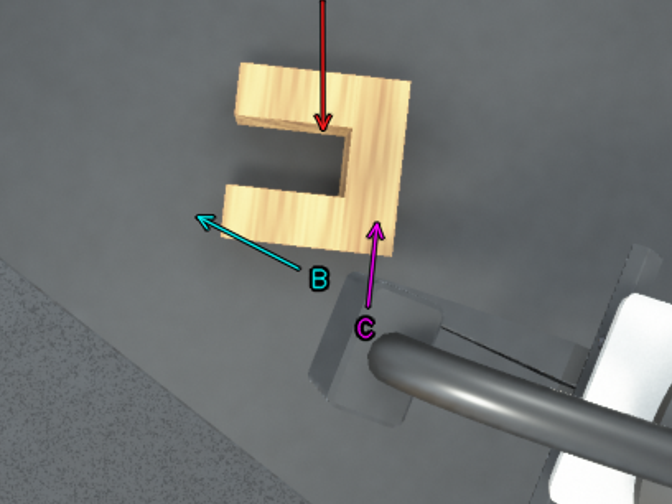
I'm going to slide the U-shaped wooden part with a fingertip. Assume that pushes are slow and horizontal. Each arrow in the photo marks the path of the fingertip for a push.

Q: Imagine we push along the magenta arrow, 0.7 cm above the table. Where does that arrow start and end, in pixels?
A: From (368, 306) to (376, 224)

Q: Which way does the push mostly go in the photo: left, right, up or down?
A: up

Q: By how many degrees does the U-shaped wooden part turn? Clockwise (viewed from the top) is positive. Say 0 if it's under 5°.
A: -13
